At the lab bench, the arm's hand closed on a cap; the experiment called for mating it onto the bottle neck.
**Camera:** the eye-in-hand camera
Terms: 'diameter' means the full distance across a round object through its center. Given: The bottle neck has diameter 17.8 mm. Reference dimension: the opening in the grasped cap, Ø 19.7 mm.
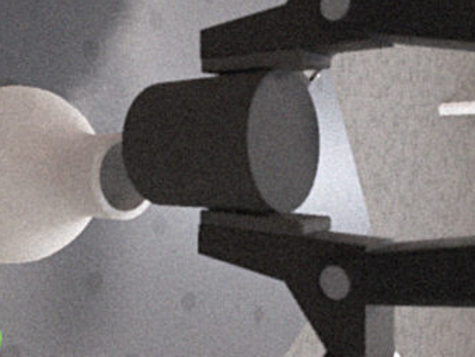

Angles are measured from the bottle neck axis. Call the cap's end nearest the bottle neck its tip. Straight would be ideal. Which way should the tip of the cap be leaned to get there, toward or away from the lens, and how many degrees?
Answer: Away from the lens, 2.5°

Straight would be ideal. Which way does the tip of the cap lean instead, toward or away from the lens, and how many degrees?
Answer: Toward the lens, 2.5°

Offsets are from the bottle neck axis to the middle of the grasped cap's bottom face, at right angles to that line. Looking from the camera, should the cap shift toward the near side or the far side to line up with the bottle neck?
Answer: Near side

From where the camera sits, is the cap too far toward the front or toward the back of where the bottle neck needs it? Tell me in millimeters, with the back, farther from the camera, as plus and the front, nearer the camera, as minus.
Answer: +2.3 mm

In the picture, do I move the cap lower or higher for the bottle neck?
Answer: Move it lower in the picture.
